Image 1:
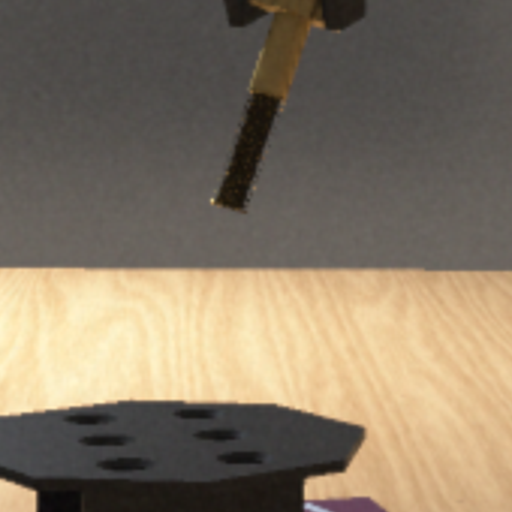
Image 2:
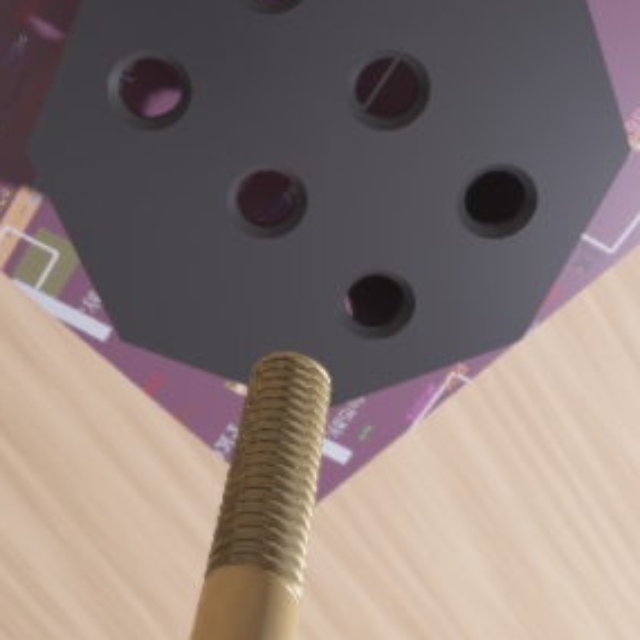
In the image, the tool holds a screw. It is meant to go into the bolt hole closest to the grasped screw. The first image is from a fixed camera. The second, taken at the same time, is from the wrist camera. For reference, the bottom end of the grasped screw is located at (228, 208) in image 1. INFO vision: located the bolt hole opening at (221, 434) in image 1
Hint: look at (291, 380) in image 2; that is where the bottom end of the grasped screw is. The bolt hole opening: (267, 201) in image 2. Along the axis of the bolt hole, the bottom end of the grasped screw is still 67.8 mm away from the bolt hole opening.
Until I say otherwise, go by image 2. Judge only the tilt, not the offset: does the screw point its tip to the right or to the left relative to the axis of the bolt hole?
right

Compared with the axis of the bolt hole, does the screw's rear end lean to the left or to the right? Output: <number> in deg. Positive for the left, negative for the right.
13
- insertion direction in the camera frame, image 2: [0.00, -0.34, 0.94]

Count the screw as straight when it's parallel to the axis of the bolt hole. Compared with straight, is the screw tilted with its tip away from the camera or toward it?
It's tilted with its tip toward the camera.
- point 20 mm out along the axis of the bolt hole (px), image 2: (272, 242)
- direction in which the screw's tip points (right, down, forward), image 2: [0.20, -0.53, 0.82]
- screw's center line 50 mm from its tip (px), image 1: (282, 50)
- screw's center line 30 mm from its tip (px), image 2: (258, 554)
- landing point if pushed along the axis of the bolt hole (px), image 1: (221, 434)

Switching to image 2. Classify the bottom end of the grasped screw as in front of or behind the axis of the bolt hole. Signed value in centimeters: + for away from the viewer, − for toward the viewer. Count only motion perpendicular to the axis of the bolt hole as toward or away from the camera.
0.01
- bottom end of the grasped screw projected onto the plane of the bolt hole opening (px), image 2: (267, 202)
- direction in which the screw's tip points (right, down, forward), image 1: [-0.30, 0.95, -0.14]
